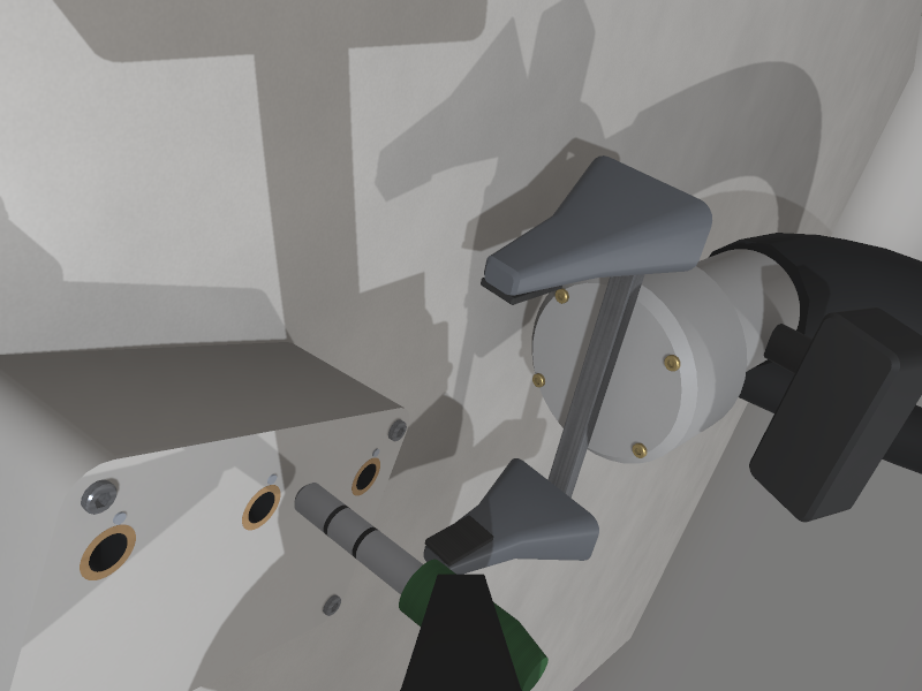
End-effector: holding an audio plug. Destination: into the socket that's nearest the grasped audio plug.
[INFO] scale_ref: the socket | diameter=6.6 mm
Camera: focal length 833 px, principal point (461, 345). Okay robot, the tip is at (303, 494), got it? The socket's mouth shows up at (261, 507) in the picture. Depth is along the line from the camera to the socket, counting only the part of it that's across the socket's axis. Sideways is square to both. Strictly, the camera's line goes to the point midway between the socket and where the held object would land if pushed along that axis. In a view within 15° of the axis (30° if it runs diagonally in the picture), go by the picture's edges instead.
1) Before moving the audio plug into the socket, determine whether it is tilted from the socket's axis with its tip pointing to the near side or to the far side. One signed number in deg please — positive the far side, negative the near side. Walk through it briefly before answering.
Tip at (303, 494)
50 mm back along its center line: (511, 657)
If it were straight, that would be at (524, 644)
The difference has a component of 3.6 px to the near side
At about 1.33 px/mm, that's 3.6 / 1.33 = 2.7 mm
Its tail end leans asin(2.7 / 50) = 3° that way, so its tip points to the far side
Answer: 3
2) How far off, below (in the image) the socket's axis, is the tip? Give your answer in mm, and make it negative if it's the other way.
-6.3
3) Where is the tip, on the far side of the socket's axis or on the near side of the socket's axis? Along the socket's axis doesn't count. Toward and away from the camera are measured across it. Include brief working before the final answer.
Tip at (303, 494), socket at (261, 507)
Gap along the axis ≈ 3.8 mm
Pushed straight in, it lands at (289, 484)
Its miss has a component of 9.1 px to the far side
Scale that way ≈ 2.72 px/mm
Offset = 9.1 / 2.72 = 3.3 mm
Answer: far side
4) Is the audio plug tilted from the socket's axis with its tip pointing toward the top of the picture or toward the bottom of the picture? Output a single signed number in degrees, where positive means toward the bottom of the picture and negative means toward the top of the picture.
-3
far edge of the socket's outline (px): (269, 512)
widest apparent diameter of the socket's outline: 37 px
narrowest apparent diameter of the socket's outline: 18 px
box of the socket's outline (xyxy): [248, 491, 274, 523]
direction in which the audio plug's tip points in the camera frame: [-0.76, -0.43, 0.49]
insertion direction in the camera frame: [-0.80, -0.41, 0.43]
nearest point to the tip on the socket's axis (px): (276, 517)
